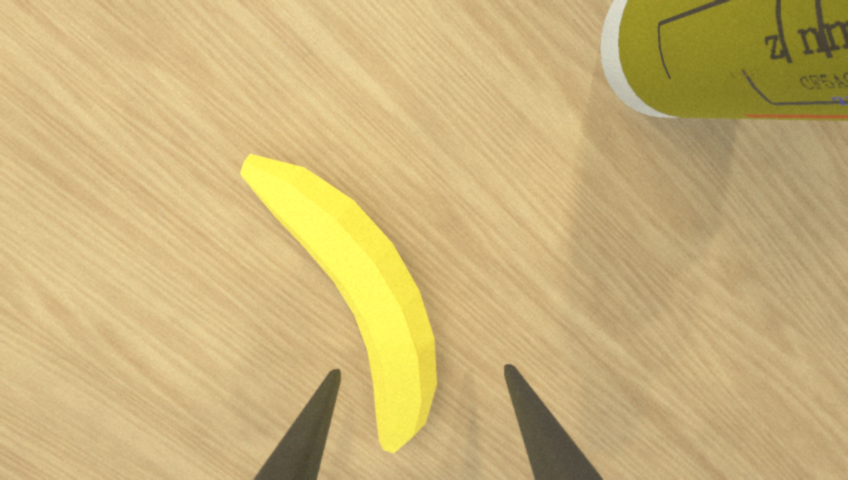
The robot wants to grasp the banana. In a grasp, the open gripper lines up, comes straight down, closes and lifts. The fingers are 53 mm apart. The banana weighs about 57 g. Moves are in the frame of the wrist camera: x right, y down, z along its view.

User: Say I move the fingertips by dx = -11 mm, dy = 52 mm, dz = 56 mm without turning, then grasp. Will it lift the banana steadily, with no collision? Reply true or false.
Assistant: false
